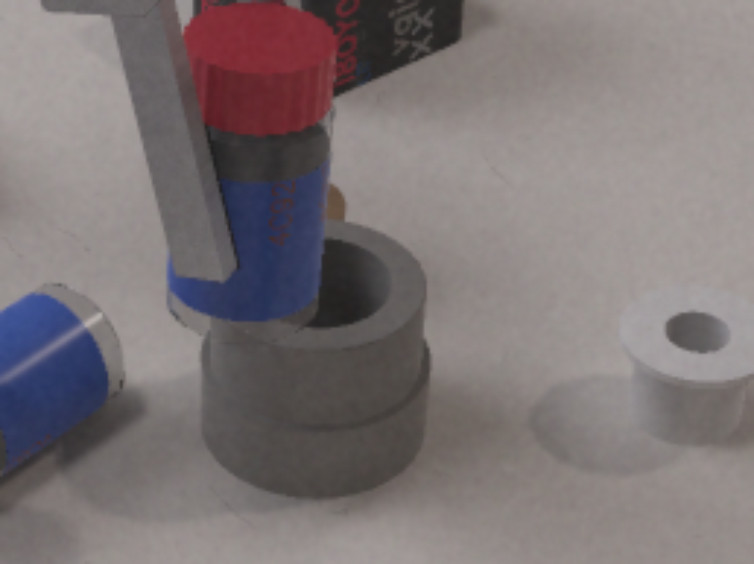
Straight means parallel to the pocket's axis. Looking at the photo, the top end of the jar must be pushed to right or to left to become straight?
left

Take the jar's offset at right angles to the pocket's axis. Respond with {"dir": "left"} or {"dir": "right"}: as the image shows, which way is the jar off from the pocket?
{"dir": "left"}

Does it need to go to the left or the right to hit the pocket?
right

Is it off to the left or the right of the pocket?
left

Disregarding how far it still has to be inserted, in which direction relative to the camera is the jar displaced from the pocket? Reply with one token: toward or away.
toward

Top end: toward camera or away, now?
away

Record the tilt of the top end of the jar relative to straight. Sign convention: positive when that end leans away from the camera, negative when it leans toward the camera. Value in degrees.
5°

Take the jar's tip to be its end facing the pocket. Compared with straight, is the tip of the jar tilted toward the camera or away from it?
The tip is tilted 5° toward the camera.
